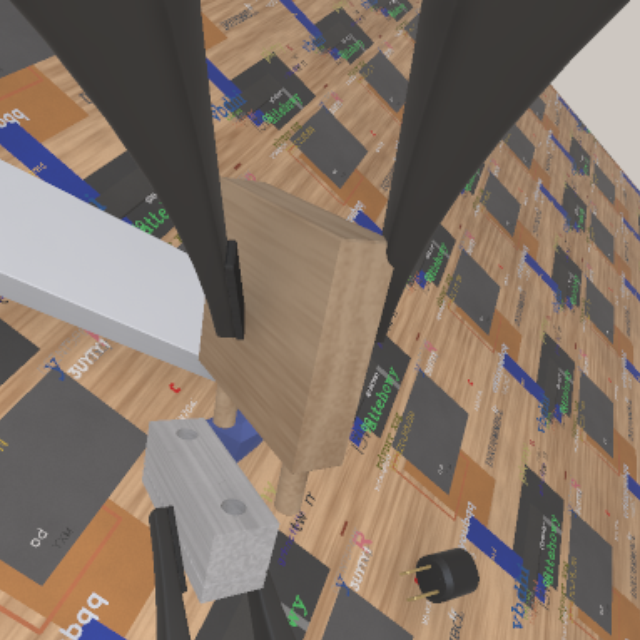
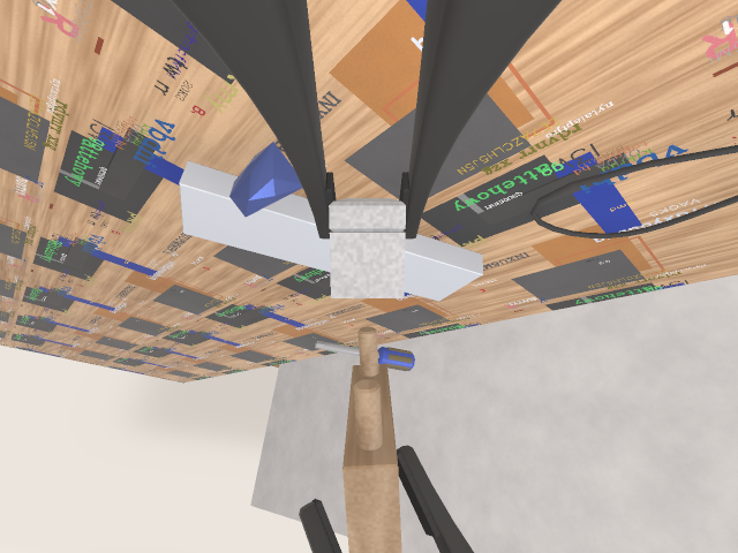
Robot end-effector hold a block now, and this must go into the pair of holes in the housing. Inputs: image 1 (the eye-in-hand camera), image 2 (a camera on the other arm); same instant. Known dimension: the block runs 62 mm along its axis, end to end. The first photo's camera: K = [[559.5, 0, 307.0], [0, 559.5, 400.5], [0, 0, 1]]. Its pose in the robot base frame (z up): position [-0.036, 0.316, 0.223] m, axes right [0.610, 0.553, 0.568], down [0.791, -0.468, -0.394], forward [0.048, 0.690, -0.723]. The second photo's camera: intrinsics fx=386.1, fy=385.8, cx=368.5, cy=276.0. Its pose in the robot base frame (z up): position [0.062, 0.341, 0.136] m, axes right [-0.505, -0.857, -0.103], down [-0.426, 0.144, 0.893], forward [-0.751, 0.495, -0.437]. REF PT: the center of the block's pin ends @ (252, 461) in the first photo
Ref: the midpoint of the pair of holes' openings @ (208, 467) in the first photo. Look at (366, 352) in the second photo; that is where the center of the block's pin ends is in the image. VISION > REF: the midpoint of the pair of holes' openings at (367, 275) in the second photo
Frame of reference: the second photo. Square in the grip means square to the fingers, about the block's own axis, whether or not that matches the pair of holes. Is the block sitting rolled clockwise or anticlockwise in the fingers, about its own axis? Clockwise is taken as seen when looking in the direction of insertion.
anticlockwise

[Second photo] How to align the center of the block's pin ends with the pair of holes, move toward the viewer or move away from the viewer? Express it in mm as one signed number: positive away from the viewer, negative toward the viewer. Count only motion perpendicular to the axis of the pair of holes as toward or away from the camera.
+22

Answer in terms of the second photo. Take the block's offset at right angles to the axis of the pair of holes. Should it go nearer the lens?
No

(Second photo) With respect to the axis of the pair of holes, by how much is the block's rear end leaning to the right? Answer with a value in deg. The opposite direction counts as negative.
+3.1
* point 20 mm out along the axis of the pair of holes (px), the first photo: (219, 407)
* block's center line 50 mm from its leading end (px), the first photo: (285, 263)
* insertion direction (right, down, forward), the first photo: [-0.23, 0.88, 0.42]
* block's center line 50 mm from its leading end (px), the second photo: (376, 506)
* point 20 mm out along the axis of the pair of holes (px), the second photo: (367, 333)
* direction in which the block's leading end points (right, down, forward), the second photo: [-0.05, -0.98, -0.21]
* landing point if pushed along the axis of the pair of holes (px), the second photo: (366, 292)
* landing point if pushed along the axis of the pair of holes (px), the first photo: (240, 515)
